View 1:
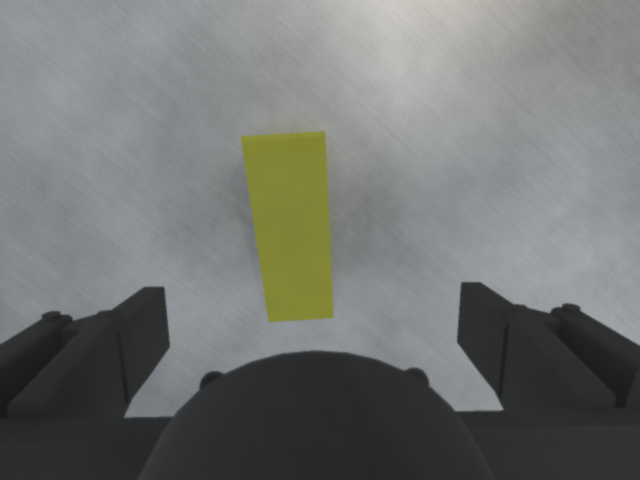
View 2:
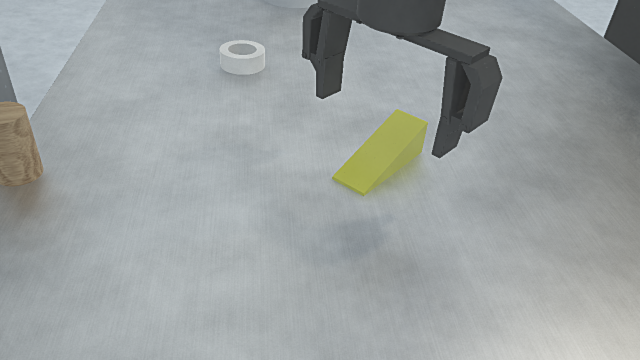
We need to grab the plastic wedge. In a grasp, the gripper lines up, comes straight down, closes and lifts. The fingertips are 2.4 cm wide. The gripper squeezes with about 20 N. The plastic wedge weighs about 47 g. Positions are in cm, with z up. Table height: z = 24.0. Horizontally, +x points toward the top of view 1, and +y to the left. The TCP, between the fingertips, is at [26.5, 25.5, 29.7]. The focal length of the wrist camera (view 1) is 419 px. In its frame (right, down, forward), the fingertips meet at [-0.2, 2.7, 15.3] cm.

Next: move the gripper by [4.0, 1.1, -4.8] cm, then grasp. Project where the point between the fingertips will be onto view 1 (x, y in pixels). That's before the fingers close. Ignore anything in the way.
[288, 190]

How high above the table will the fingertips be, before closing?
1.0 cm

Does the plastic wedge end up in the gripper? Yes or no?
Yes

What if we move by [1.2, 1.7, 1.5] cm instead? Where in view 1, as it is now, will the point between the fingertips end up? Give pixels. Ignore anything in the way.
[261, 298]

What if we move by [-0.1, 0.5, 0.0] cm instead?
[301, 318]

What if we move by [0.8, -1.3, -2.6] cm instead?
[345, 273]

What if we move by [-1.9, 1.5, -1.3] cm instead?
[277, 346]
